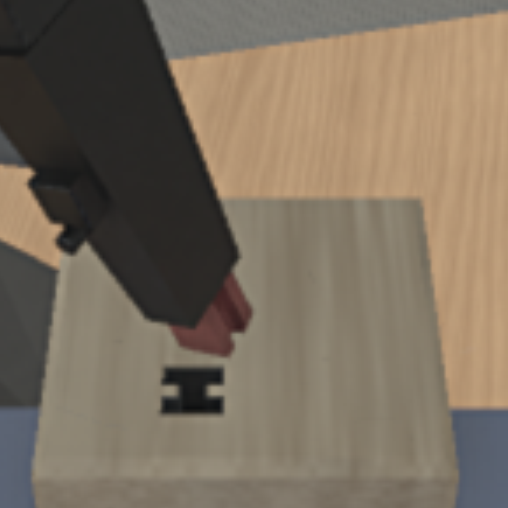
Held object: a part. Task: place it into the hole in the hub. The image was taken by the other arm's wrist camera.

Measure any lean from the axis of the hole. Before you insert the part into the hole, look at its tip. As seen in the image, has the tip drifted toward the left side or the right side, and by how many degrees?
The right side, 20 degrees

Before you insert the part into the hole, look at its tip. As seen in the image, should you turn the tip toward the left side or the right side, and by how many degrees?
The left side, 20 degrees

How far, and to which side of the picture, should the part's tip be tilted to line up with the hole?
20° to the left

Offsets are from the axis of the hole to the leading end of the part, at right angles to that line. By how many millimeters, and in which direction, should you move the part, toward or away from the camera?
2.0 mm away from the camera

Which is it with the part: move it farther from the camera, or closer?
Move it farther from the camera, 2.0 mm.

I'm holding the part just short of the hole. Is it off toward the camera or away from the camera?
It's off toward the camera.

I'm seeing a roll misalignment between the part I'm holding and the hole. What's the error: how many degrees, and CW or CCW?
29° CW

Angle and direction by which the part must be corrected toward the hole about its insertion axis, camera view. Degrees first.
29° counterclockwise

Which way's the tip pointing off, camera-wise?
Toward the camera.

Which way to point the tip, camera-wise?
Away from the camera.

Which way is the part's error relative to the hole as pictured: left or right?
Right
